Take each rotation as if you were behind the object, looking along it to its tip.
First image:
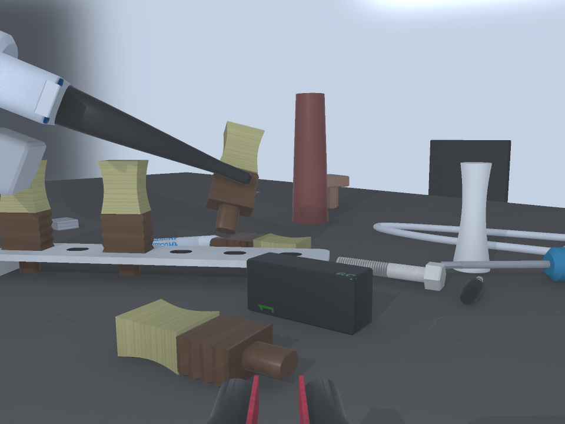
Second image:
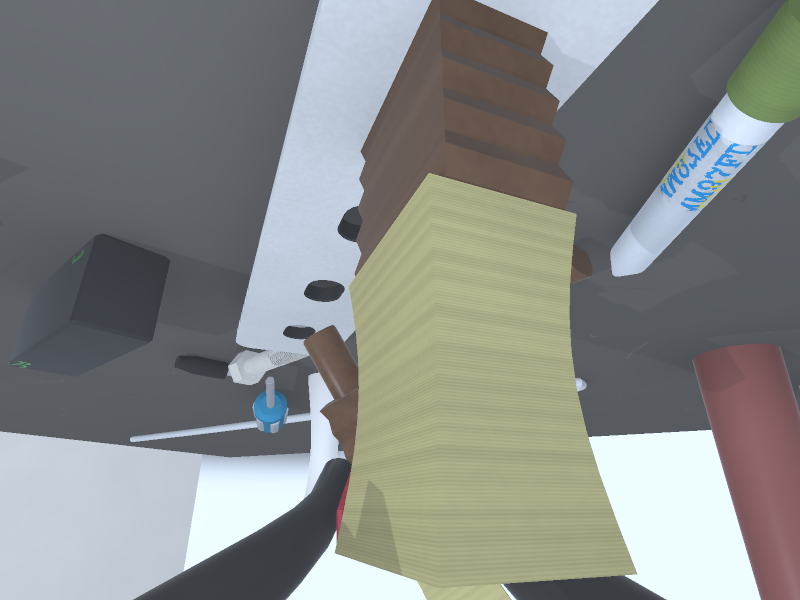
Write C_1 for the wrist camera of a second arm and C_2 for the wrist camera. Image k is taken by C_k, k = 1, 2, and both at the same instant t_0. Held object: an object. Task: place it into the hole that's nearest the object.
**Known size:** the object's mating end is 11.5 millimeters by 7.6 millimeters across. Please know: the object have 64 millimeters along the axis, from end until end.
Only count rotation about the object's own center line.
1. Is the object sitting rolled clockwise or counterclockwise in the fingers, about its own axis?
clockwise
